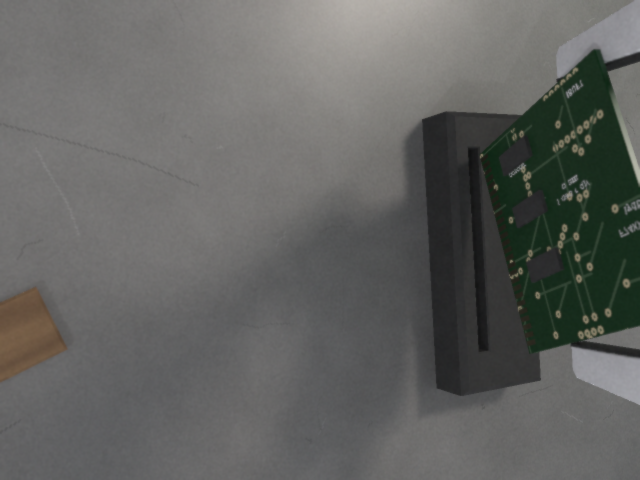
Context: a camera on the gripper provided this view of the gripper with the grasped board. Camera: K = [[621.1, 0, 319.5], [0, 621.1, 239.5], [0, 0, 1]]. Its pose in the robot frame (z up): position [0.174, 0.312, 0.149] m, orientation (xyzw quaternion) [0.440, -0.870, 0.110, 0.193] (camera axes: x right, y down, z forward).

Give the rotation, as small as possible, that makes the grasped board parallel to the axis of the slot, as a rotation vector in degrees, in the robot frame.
[-1, -20, 0]

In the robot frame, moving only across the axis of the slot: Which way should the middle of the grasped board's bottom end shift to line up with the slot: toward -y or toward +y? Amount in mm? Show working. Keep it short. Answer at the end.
Move toward the bottom of the picture ≈ 0.0 mm, along [-0.81, 0.59, 0.00]
Move away from the viewer ≈ 0.0 mm, along [-0.59, -0.81, 0.00]
y: 0.0 × 0.59 + 0.0 × -0.81 = 0.0 mm
Answer: 0.0 mm

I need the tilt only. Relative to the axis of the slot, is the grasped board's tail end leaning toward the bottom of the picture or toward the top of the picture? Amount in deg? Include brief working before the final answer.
Leading end at (505, 249)
30 mm back along its center line: (576, 208)
If it were straight, that would be at (601, 248)
The difference has a component of 40.0 px toward the top of the picture
At about 4.6 px/mm, that's 40.0 / 4.6 = 8.7 mm
Its tail end leans asin(8.7 / 30) = 17° that way, so its leading end points toward the bottom of the picture
Answer: 17° up

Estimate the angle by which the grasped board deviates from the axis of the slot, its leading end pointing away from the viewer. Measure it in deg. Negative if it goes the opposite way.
+11

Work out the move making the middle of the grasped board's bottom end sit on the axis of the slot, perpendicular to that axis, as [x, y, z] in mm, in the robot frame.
[0.0, 0.0, 0.0]

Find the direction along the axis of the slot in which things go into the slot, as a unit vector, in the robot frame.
[0.00, 0.00, -1.00]
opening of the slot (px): (479, 249)
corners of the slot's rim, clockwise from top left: (468, 147), (478, 147), (489, 350), (479, 352)
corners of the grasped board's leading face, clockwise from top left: (479, 157), (484, 157), (533, 350), (528, 351)
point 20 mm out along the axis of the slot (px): (532, 249)
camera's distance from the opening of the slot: 17.7 cm
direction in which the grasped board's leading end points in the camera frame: [-0.24, 0.31, 0.92]
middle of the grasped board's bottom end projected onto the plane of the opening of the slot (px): (479, 249)
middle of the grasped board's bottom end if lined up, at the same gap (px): (505, 249)
